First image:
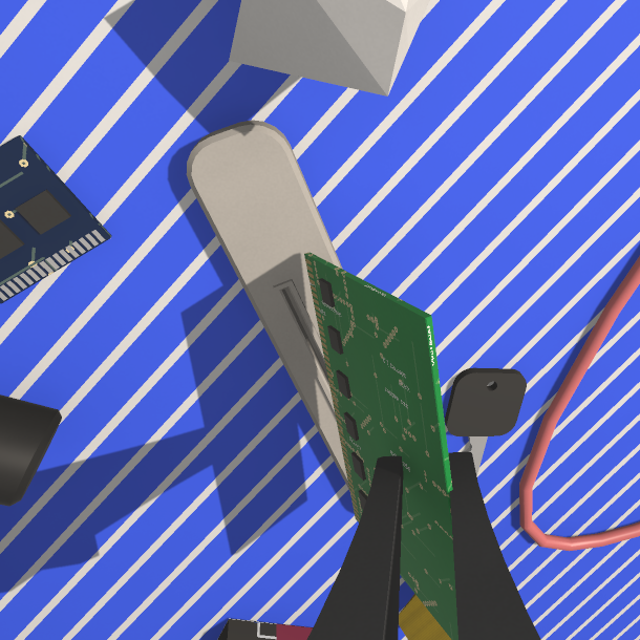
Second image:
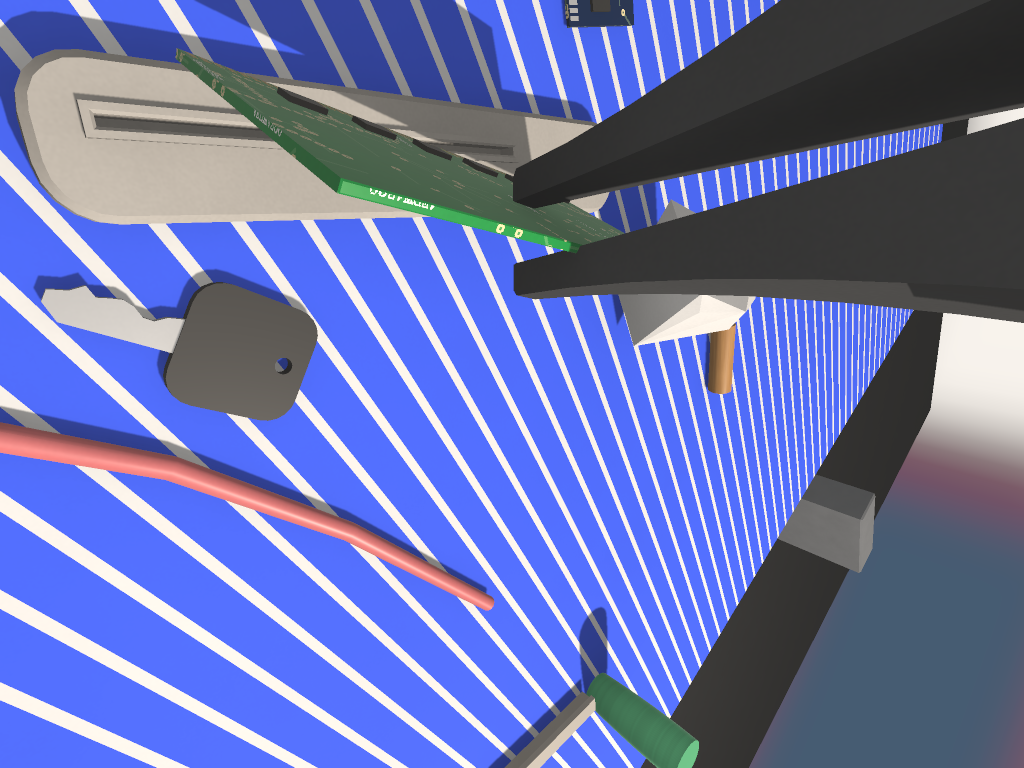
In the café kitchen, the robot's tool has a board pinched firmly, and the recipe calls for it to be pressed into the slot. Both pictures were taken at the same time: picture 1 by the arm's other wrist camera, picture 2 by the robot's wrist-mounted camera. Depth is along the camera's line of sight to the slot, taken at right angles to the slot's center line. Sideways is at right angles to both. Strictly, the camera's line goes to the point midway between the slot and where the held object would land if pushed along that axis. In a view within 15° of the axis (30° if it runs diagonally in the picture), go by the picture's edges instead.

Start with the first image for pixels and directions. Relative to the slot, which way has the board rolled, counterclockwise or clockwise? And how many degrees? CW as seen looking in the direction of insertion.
clockwise, 13°
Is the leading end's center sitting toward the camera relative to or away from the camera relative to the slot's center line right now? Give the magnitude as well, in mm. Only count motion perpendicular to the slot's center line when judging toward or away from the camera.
toward, 10 mm
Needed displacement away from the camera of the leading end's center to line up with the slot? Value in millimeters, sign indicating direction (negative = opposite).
10
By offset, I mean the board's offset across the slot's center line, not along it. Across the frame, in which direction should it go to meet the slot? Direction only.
right
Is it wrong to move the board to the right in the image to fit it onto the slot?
No
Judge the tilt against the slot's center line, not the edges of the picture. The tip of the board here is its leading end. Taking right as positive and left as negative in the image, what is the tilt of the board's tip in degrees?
-21°
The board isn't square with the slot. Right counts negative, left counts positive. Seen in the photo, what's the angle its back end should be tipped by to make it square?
21°
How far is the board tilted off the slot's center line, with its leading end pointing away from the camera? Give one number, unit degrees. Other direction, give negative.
5
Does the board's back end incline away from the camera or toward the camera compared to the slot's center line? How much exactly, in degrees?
toward, 5°
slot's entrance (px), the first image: (343, 409)
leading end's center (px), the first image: (333, 396)
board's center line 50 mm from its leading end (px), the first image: (428, 485)
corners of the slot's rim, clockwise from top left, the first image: (284, 296), (291, 293), (390, 500), (385, 502)
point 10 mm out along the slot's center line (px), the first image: (346, 429)
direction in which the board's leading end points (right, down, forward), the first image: [-0.57, -0.20, 0.80]
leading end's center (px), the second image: (411, 141)
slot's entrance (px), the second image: (357, 139)
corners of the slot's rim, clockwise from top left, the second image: (107, 113), (509, 147), (509, 155), (111, 127)
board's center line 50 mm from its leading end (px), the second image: (558, 231)
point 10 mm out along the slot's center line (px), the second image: (379, 134)
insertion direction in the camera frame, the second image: [-0.67, -0.23, 0.71]
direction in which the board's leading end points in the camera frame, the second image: [-0.63, -0.57, 0.53]
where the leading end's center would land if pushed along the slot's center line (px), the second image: (398, 143)
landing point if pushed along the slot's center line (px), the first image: (332, 385)
